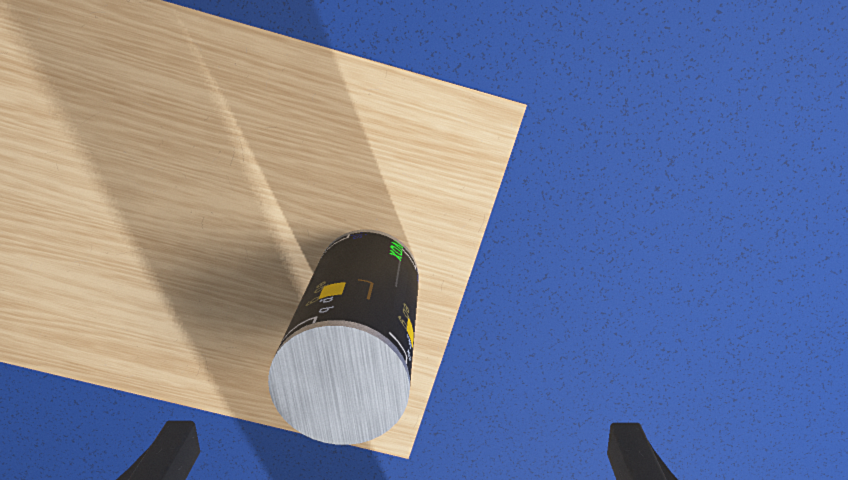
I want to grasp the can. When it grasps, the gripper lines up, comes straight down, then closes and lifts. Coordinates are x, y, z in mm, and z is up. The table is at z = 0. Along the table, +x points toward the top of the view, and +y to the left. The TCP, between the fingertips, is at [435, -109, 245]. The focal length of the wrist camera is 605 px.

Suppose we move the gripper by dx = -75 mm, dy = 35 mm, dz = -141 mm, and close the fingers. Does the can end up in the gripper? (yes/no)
yes

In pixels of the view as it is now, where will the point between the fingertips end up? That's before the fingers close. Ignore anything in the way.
[349, 365]

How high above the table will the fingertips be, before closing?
104 mm

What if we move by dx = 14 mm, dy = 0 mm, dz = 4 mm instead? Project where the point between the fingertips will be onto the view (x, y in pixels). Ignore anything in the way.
[399, 397]

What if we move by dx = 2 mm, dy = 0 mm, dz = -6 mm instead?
[402, 414]
